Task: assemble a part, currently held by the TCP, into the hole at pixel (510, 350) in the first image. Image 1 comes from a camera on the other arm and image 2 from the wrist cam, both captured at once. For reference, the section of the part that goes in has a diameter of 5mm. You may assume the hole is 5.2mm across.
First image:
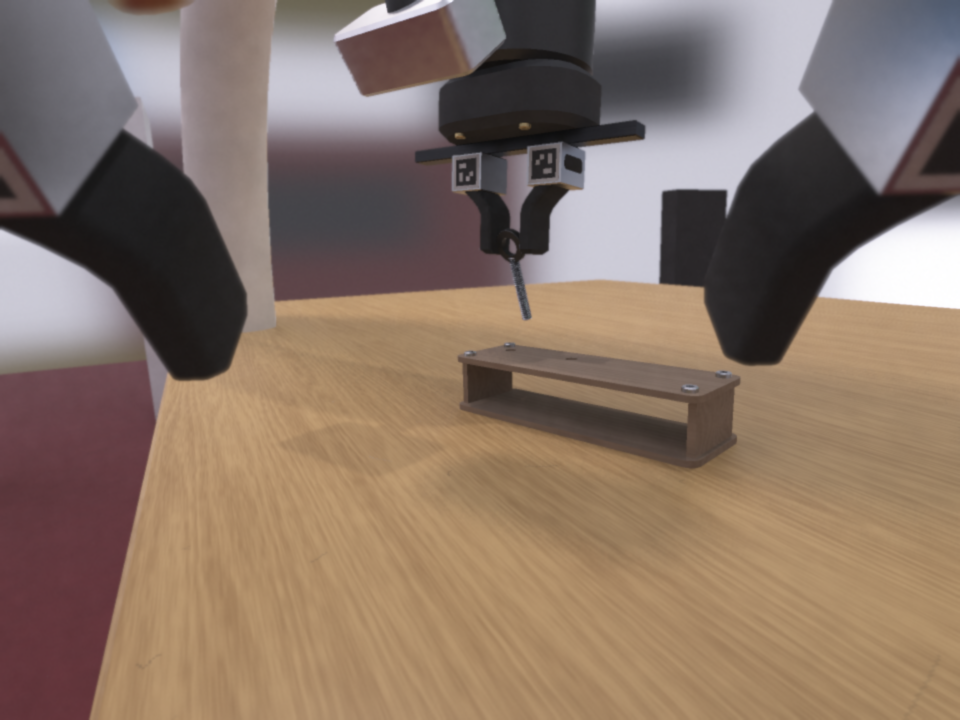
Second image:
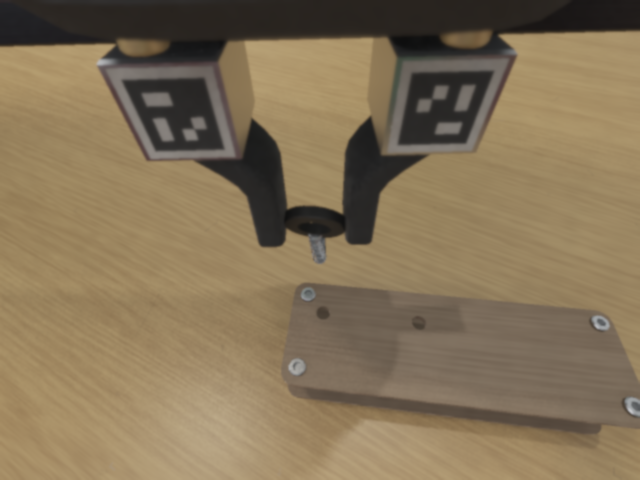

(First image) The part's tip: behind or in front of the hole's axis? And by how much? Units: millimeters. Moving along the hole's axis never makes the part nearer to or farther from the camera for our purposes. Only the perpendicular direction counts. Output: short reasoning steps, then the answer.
The first image: lower end at [527, 318], hole at [510, 350]
The second image: lower end at [319, 258], hole at [323, 312]
Let g be the gap along the axis, d the offset away from the first image's camera, and s the offset to the right in the first image
s ≈ 8.2 mm
In the first image it looks 15.3 mm out along the axis: 0.98 g + 0.19 d = 15.3
In the second image it looks 19.9 mm out along the axis: 0.38 g + 0.77 d + 0.51 s = 19.9
Solving: g = 12.9 mm, d = 14.1 mm
So: Behind, 14.1 mm
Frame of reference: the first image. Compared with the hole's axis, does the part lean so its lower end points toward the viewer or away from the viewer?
Away
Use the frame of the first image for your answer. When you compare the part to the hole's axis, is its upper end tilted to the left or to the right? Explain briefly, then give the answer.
Lower end at [527, 318]
30 mm back along its center line: [514, 260]
If it were straight, that would be at [526, 256]
The difference has a component of 12.1 px to the left
At about 2.11 px/mm, that's 12.1 / 2.11 = 5.7 mm
Its upper end leans asin(5.7 / 30) = 11° that way, so its lower end points to the right
So: Left
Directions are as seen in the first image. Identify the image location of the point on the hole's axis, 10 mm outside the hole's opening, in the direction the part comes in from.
[510, 329]
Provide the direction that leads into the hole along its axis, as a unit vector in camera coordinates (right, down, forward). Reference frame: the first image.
[0.03, 0.98, 0.20]
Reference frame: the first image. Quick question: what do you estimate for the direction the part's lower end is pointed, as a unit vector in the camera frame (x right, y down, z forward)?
[0.23, 0.87, 0.43]
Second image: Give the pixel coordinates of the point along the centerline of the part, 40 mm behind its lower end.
[314, 219]
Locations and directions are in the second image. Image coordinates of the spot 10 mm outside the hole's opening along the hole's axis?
[322, 301]
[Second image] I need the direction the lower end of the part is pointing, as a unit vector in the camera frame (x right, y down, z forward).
[0.03, 0.29, 0.96]
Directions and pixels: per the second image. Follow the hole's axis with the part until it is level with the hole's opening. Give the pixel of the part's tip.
[320, 275]
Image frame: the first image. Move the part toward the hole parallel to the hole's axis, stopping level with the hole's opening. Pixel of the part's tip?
[527, 344]
